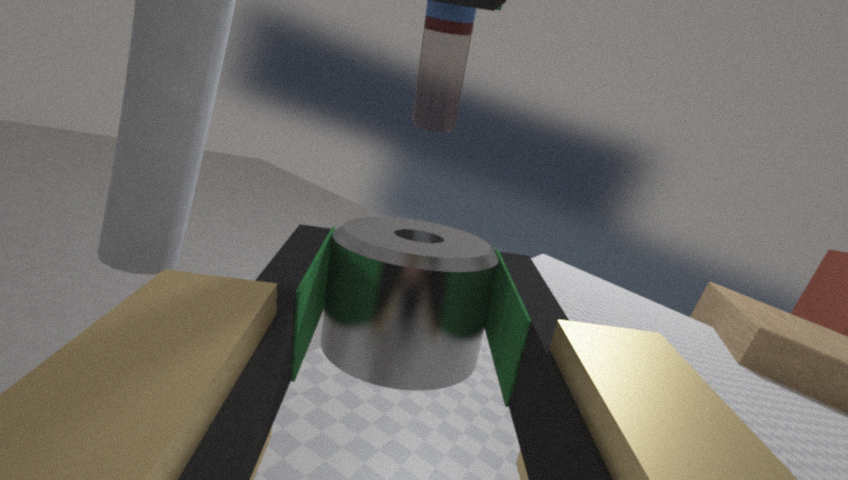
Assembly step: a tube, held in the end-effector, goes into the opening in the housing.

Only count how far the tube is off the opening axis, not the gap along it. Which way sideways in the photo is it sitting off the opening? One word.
left
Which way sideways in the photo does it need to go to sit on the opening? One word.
right
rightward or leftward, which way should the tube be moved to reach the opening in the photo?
rightward
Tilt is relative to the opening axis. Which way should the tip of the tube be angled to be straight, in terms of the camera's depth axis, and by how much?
Toward the camera, 17°
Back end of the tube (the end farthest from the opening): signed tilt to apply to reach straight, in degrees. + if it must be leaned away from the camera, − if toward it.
17°
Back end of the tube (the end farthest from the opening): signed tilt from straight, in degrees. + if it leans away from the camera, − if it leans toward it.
-17°
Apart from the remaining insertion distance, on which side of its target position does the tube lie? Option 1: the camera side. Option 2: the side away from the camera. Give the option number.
2
